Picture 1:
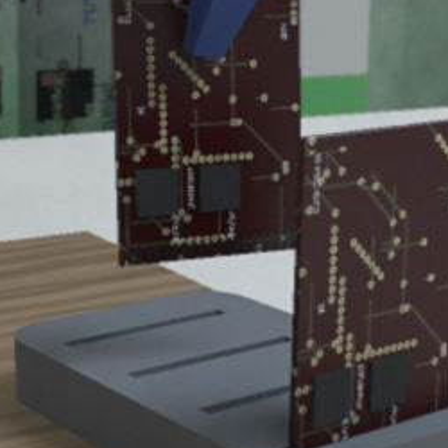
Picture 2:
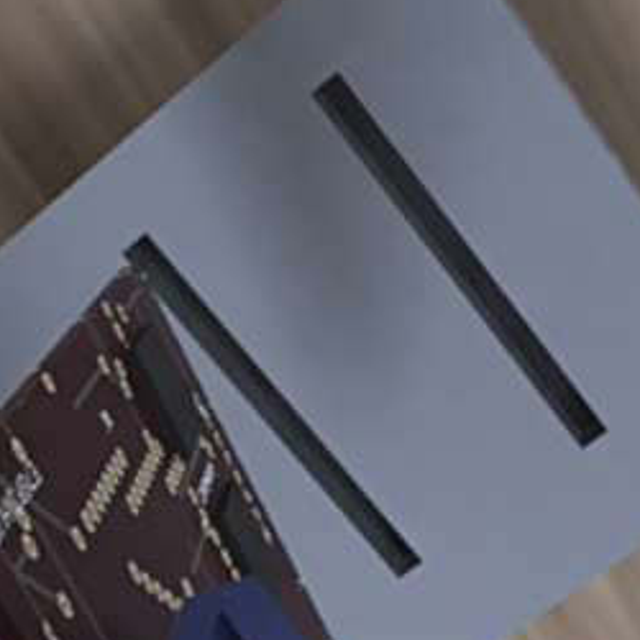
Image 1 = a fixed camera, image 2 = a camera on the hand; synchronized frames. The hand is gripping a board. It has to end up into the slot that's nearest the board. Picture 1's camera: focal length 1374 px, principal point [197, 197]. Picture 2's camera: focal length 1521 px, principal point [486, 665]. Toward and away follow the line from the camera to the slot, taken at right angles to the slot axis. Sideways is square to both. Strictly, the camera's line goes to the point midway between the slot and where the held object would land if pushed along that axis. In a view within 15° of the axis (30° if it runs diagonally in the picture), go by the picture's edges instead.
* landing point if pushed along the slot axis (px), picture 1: [210, 356]

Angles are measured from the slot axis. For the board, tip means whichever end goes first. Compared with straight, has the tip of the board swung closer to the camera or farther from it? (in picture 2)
farther

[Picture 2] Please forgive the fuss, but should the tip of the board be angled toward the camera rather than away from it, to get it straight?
Yes
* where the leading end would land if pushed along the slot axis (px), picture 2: [276, 408]
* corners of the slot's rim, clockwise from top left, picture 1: [125, 373], [285, 336], [294, 340], [135, 378]

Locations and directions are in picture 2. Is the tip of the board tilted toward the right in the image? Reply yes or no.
no

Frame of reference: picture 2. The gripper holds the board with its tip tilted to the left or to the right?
The tip is tilted to the left.

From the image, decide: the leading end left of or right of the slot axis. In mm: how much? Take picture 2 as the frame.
0.5 mm left
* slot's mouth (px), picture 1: [213, 356]
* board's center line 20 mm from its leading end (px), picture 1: [210, 161]

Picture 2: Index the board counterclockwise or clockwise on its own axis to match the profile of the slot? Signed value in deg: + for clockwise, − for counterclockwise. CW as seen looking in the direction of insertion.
-14

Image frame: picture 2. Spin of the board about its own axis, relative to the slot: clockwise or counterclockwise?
clockwise
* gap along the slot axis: 21.8 mm
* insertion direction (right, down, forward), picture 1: [-0.02, 0.98, 0.21]
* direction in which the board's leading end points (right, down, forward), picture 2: [-0.06, -0.42, 0.91]
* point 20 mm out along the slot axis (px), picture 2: [248, 482]
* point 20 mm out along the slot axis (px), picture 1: [215, 265]
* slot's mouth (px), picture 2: [279, 414]
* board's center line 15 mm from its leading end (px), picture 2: [226, 540]
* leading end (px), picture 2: [242, 482]
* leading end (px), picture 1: [212, 257]

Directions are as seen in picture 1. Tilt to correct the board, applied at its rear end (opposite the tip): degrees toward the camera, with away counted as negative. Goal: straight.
4°

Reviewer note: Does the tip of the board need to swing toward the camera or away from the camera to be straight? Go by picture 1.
The tip needs to swing 4° away from the camera.
